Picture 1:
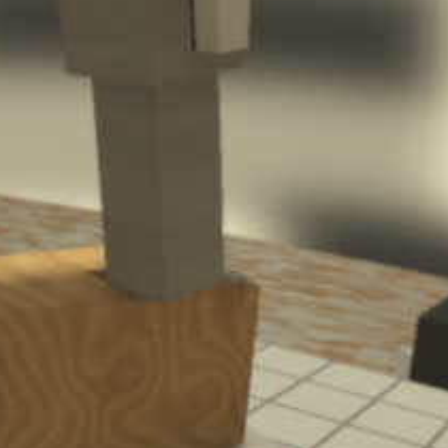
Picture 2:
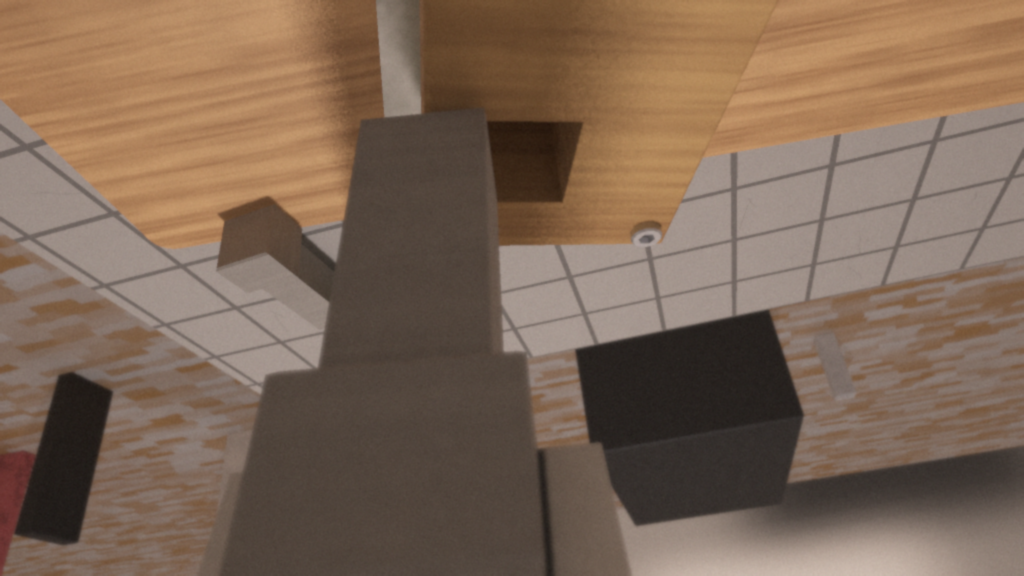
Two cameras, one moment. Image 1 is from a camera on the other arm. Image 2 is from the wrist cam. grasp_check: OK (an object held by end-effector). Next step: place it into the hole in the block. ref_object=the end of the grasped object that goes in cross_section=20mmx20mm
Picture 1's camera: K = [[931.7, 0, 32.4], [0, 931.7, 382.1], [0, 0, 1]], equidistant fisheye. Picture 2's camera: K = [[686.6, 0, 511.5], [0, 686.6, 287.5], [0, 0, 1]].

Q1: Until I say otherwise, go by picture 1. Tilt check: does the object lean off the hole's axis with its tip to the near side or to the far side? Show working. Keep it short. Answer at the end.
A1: If it were straight, the object would be seen about 76° from end-on
It's seen about 67° from end-on
Its back end leans 76 - 67 = 9° to the near side, so its tip points to the far side
Final answer: Far side
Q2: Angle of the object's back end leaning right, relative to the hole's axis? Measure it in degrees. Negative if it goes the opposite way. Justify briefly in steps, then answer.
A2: Tip at (165, 283)
50 mm back along its center line: (155, 77)
If it were straight, that would be at (176, 74)
The difference has a component of 21.1 px left
At about 4.43 px/mm, that's 21.1 / 4.43 = 4.8 mm
Its back end leans asin(4.8 / 50) = 6° that way, so its tip points right
Final answer: -6
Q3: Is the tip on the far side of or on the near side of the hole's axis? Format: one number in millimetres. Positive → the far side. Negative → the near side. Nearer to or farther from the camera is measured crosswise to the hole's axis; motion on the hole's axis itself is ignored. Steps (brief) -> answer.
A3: Picture 1: tip at (165, 283), hole at (142, 276)
Picture 2: tip at (433, 160), hole at (514, 164)
Let g be the gap along the axis, d the offset away from picture 1's camera, and s the offset to the right in picture 1
s ≈ 5.8 mm
In picture 1 it looks -1.3 mm out along the axis: 0.97 g + 0.24 d = -1.3
In picture 2 it looks -13.8 mm across the axis (right is positive): 0.69 d - 0.73 s = -13.8
Solving: g = 2.1 mm, d = -13.9 mm
Final answer: -13.9
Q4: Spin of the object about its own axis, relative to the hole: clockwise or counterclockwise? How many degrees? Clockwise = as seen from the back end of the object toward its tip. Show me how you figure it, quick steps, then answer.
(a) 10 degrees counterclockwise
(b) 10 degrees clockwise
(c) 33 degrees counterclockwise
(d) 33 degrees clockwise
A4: Across its tip, its midline runs from (137, 295) to (191, 272)
Matched to the hole, that would run from (133, 293) to (196, 274)
So it's rolled about 10° counterclockwise
Final answer: a
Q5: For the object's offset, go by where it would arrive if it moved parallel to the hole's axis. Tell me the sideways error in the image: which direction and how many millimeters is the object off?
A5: Right, 5.8 mm
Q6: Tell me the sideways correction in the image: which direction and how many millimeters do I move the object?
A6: Left, 5.8 mm
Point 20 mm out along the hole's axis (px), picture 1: (146, 199)
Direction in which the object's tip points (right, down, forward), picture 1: [0.09, 0.88, 0.47]
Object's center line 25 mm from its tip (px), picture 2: (427, 265)
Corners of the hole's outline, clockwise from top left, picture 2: (457, 120), (583, 121), (562, 202), (453, 202)
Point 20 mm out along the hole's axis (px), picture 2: (525, 255)
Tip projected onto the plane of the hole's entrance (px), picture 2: (432, 150)
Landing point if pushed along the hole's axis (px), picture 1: (164, 292)
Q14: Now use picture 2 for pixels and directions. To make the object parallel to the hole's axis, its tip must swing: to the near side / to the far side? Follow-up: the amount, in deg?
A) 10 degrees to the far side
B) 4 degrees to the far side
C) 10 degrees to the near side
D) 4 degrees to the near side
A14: C
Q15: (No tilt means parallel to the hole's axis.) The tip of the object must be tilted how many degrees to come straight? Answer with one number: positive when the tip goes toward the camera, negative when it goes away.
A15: +10°
